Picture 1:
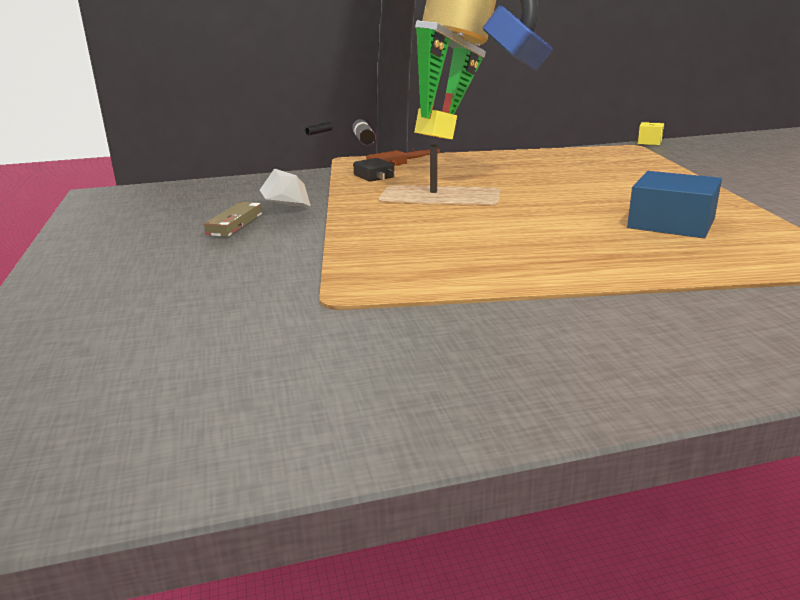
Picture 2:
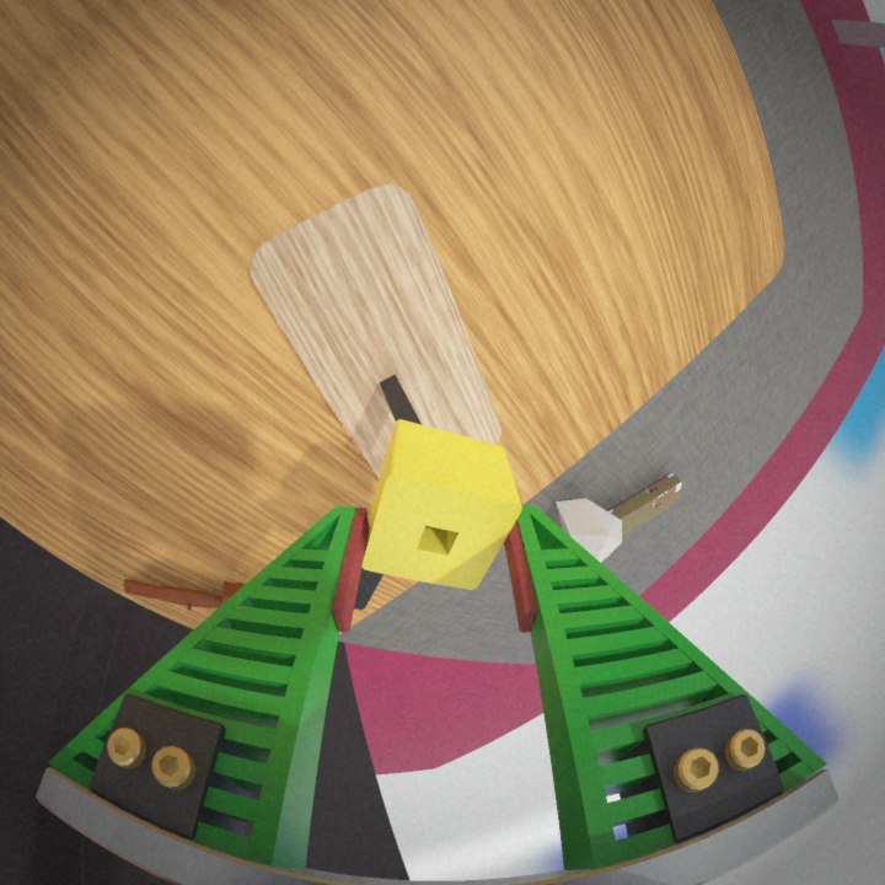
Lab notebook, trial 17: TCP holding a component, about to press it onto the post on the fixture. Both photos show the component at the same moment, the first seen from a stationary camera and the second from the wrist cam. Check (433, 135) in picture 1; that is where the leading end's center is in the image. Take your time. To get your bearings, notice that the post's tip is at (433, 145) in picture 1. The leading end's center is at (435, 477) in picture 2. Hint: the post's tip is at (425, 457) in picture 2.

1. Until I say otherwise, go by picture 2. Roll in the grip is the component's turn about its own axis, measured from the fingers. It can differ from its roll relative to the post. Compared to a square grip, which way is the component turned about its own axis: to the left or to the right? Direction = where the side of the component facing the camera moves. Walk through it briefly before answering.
Across its leading end, its midline runs from (382, 464) to (485, 489)
Square in the fingers, that would run from (381, 478) to (489, 476)
So it's rolled about 18° to the right
So: right
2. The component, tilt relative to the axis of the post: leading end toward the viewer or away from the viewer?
away
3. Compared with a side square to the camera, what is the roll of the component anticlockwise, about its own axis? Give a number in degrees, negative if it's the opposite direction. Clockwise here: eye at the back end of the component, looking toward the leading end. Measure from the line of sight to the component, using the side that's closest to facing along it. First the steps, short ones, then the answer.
Across its leading end, its midline runs from (382, 464) to (485, 489)
Square to the camera, that would run from (381, 479) to (489, 476)
So it's rolled about 18° clockwise
So: -18
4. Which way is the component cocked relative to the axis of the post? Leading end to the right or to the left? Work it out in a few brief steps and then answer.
Leading end at (435, 477)
20 mm back along its center line: (437, 536)
If it were straight, that would be at (464, 537)
The difference has a component of 24.1 px to the left
At about 5.03 px/mm, that's 24.1 / 5.03 = 4.8 mm
Its back end leans asin(4.8 / 20) = 14° that way, so its leading end points to the right
So: right
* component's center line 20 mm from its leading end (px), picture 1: (437, 113)
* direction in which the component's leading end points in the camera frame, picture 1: [-0.18, 0.96, 0.22]
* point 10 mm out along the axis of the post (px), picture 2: (437, 481)
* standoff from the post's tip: 8.4 mm
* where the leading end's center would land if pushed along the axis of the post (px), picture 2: (425, 457)
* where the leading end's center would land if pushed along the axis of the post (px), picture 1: (433, 145)
